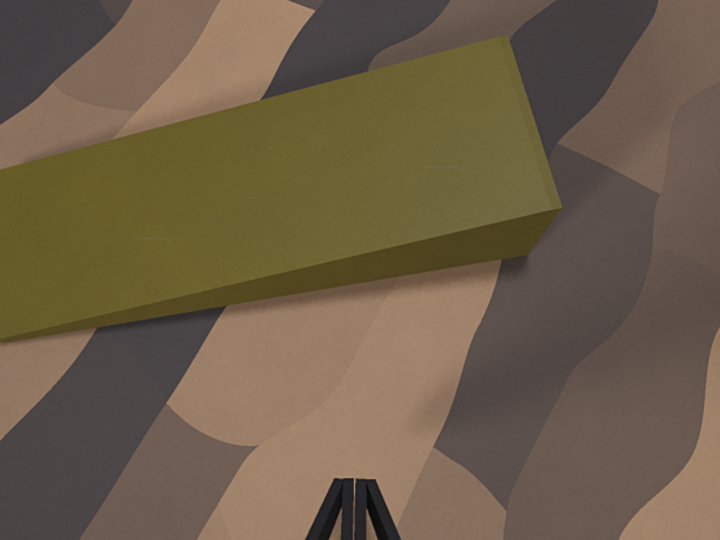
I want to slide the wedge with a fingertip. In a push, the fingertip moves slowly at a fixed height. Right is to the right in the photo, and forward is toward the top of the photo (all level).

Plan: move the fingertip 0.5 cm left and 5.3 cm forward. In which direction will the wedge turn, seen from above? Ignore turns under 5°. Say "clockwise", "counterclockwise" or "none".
none

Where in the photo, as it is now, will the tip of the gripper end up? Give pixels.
(331, 216)

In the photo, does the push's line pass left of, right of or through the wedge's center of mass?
Through it

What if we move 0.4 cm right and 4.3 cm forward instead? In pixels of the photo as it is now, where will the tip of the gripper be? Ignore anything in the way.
(373, 262)
